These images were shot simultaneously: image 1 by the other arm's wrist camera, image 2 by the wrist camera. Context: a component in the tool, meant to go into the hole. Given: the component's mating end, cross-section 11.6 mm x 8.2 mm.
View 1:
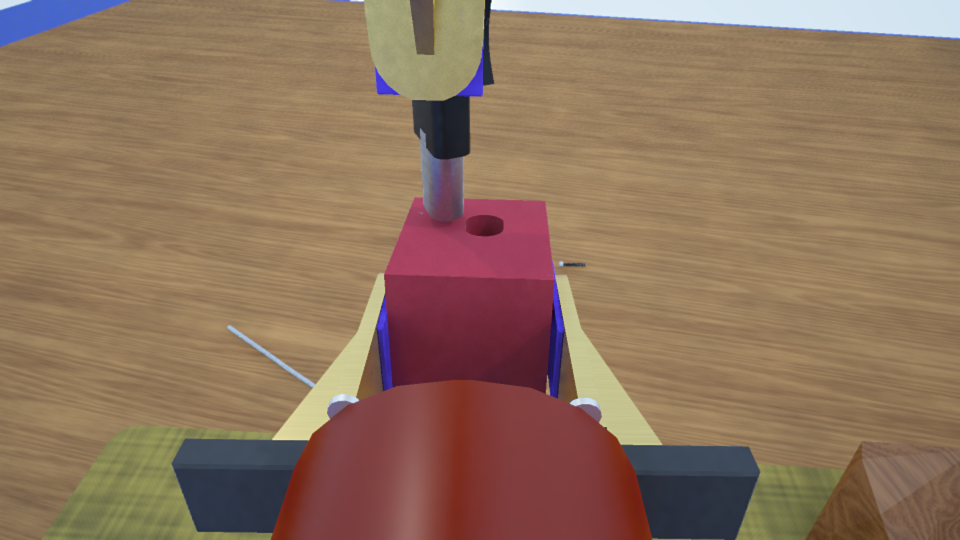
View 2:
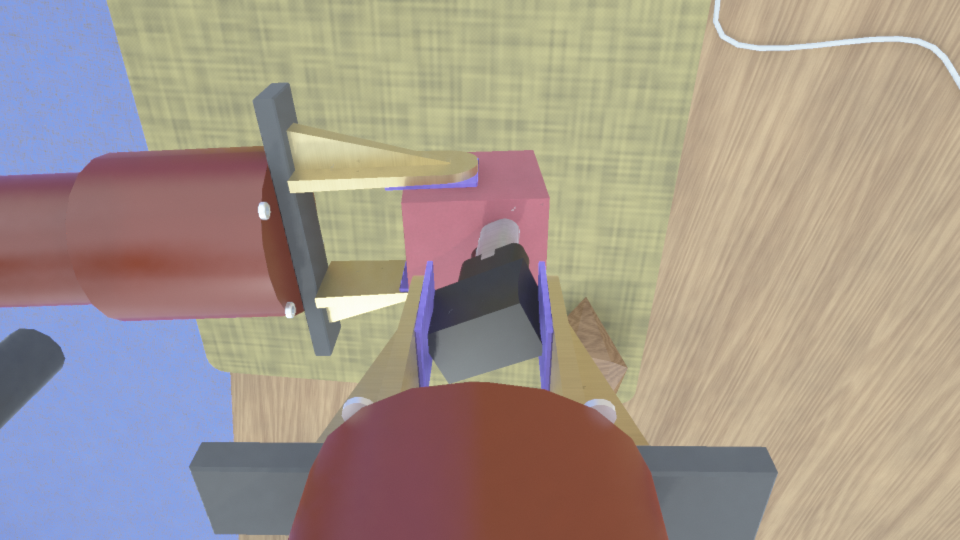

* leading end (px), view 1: (443, 209)
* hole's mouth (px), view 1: (484, 225)
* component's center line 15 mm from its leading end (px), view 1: (441, 150)
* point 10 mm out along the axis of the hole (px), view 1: (485, 184)
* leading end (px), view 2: (500, 232)
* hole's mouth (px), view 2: (491, 257)
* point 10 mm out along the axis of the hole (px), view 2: (493, 275)
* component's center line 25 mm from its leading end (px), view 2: (492, 280)
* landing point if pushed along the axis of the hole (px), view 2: (499, 228)
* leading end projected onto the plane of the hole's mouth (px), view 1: (444, 220)
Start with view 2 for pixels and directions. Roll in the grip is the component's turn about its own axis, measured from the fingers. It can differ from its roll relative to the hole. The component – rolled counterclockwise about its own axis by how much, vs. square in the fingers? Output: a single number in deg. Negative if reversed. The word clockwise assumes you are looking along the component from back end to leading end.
25
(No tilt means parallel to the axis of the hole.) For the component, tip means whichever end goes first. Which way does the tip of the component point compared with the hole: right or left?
Right
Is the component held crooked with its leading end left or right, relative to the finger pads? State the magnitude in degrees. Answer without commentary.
4° right
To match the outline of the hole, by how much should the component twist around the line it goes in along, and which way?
Clockwise, 25°.
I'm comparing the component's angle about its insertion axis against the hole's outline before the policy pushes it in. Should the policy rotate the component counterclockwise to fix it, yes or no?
No.
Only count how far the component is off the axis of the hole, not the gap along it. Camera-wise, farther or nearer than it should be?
Nearer
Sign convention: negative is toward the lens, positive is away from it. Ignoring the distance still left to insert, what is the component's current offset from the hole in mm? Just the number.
-9
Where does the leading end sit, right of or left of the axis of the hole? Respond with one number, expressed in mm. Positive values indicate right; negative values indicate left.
4
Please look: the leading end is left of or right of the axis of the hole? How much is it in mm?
4 mm right
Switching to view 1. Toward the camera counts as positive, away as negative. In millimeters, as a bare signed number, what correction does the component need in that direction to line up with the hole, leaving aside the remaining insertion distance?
3
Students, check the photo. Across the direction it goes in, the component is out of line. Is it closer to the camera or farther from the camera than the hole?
Farther
